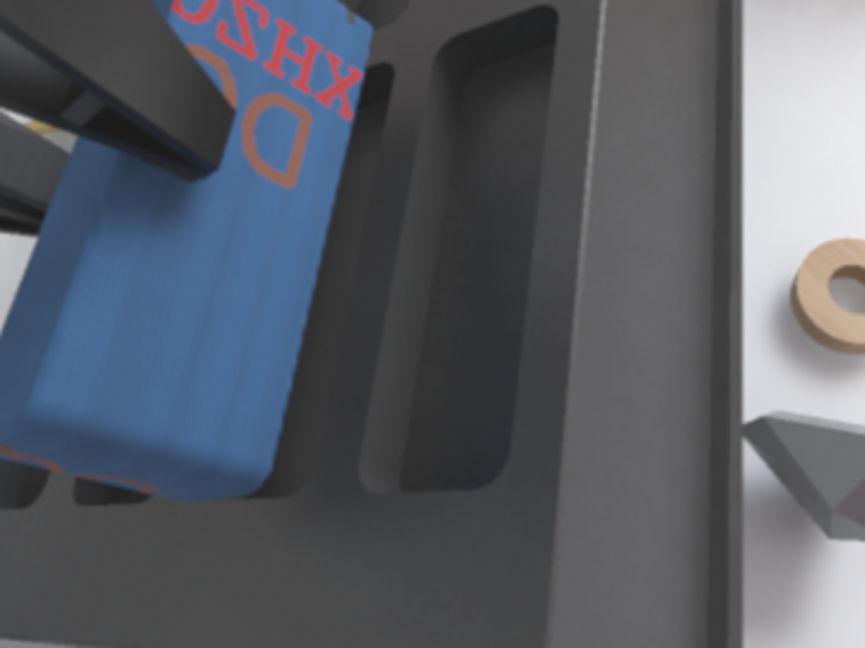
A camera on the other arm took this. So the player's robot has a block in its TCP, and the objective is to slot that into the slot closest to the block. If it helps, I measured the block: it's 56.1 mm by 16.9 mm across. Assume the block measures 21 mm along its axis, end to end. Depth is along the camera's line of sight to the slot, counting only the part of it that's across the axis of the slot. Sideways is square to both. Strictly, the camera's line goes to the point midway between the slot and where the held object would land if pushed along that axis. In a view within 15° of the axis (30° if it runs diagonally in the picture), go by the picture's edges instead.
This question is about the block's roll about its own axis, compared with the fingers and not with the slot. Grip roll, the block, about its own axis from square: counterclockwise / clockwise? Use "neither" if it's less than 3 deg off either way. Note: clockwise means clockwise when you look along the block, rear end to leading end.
neither
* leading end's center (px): [286, 246]
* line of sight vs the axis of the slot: 55 deg
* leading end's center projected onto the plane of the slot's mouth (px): [337, 276]

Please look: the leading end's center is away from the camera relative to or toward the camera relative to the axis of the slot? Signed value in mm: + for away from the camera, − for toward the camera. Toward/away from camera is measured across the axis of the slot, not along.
-7.1

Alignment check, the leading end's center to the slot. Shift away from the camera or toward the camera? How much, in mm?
7.1 mm away

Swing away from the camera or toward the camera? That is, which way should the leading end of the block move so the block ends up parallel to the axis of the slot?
away
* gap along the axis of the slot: 8.0 mm
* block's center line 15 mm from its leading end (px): [157, 184]
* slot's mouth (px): [302, 263]
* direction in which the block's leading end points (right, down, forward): [0.67, 0.38, 0.64]
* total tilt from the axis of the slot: 11 deg
